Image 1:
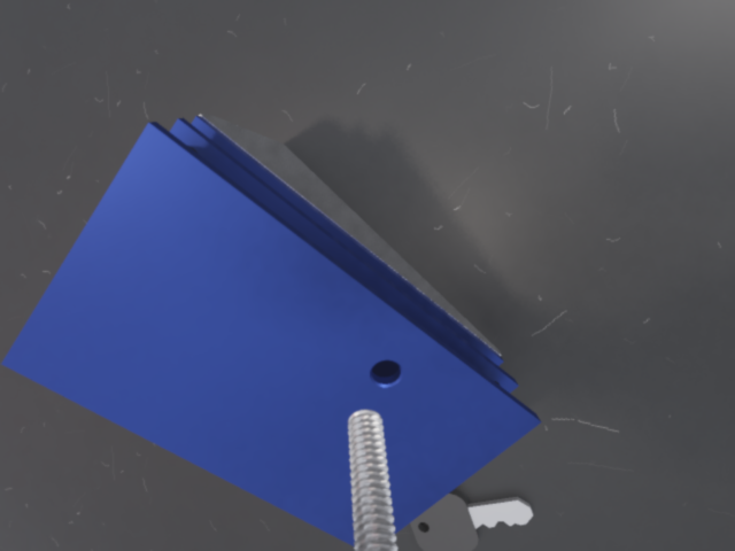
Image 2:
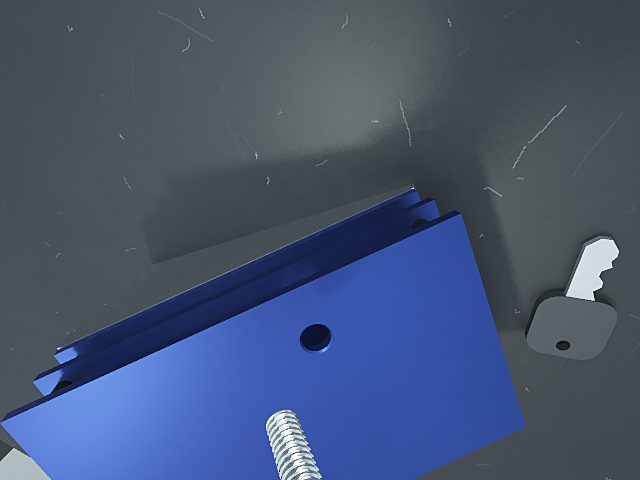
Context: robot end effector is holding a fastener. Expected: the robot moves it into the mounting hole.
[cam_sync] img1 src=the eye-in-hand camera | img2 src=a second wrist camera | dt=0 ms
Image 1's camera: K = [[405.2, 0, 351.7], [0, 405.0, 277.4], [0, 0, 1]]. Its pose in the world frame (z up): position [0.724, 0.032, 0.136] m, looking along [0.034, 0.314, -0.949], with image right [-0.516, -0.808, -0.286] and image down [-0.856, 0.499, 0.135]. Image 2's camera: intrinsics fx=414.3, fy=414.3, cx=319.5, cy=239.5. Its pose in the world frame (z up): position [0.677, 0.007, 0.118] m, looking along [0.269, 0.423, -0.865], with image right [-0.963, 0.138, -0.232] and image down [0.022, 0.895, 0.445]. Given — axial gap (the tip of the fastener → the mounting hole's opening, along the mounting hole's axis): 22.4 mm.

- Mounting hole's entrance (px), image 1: [386, 373]
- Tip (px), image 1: [364, 419]
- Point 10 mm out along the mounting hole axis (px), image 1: [391, 403]
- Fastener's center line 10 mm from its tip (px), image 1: [369, 474]
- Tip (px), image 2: [281, 421]
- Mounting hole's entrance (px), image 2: [316, 339]
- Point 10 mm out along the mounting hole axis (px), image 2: [323, 364]
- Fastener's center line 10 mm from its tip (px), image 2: [297, 469]
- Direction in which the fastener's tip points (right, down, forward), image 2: [-0.33, -0.35, 0.87]
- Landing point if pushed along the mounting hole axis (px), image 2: [275, 351]
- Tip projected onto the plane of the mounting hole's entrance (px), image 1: [359, 347]
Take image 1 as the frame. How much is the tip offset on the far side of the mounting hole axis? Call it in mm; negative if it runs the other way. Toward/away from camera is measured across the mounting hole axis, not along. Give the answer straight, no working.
-8
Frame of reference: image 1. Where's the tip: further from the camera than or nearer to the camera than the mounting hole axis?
Nearer
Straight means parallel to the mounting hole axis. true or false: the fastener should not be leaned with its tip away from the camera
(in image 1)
false
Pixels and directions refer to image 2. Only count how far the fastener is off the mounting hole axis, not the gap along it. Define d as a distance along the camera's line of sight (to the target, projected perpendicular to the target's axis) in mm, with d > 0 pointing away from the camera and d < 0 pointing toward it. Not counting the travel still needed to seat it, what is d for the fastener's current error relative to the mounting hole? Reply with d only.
1
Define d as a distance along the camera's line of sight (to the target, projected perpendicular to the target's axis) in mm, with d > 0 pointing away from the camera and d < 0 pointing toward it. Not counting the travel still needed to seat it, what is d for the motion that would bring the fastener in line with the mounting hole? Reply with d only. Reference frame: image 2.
-1
